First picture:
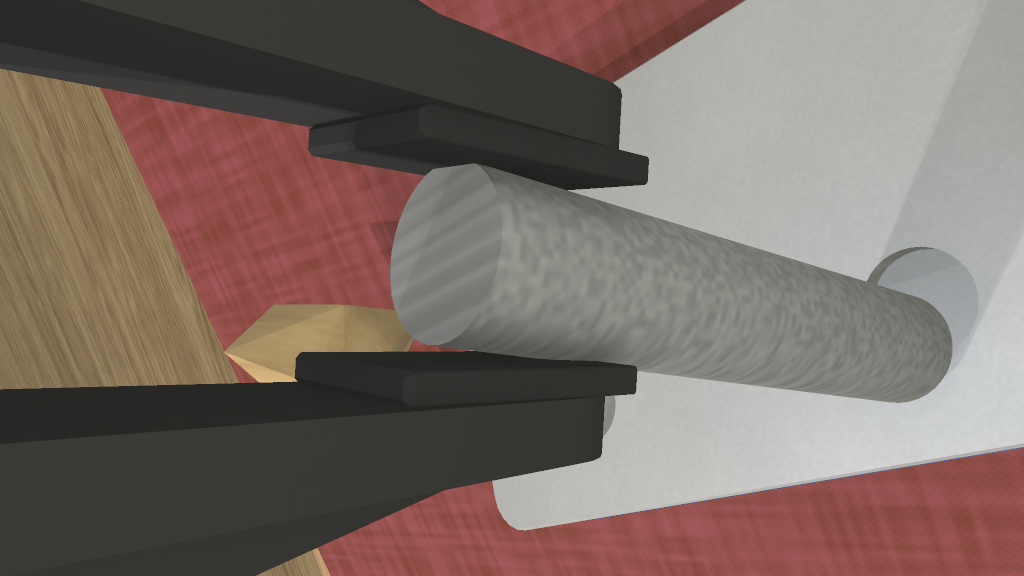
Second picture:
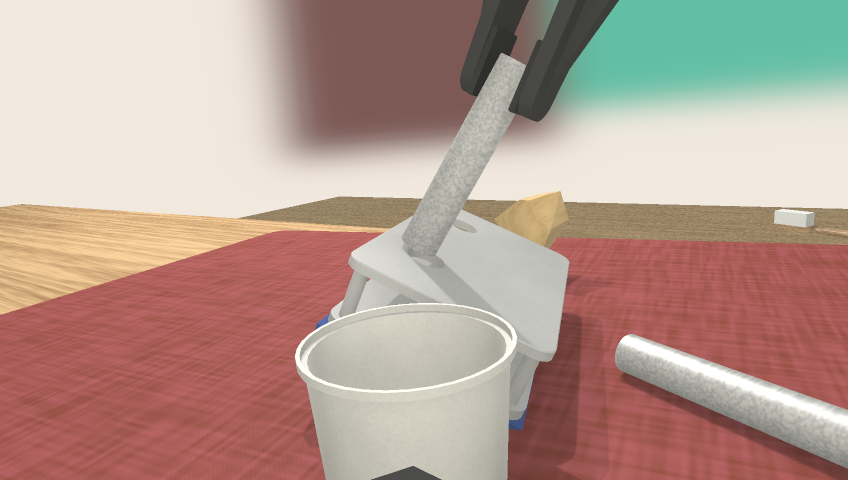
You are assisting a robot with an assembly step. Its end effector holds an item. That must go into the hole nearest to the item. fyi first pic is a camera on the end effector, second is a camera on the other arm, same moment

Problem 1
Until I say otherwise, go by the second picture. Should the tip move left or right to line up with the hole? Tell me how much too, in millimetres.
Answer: right, 4.2 mm
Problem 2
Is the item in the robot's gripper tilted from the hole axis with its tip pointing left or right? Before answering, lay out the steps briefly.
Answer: Tip at (418, 245)
50 mm back along its center line: (487, 121)
If it were straight, that would be at (471, 113)
The difference has a component of 18.2 px right
At about 3.01 px/mm, that's 18.2 / 3.01 = 6.0 mm
Its rear end leans asin(6.0 / 50) = 7° that way, so its tip points left
Answer: left
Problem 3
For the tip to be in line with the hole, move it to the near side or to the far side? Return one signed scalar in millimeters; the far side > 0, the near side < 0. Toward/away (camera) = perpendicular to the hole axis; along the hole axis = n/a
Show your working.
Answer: The second picture: tip at (418, 245), hole at (426, 258)
The first picture: tip at (895, 347), hole at (917, 302)
Let g be the gap along the axis, d the offset away from the second picture's camera, and s the offset to the right in the second picture
s ≈ -4.2 mm
In the second picture it looks 3.1 mm out along the axis: 0.94 g + 0.35 d = 3.1
In the first picture it looks 2.0 mm out along the axis: 0.35 g + 0.79 d + 0.51 s = 2.0
Solving: g = 1.6 mm, d = 4.5 mm
Answer: -4.5
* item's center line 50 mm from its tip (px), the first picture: (631, 291)
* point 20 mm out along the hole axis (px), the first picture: (847, 296)
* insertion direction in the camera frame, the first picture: [0.72, 0.05, 0.70]
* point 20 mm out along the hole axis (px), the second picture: (447, 207)
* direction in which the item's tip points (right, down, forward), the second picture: [-0.46, 0.83, 0.30]
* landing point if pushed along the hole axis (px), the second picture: (417, 249)
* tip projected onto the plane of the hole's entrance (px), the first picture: (901, 347)
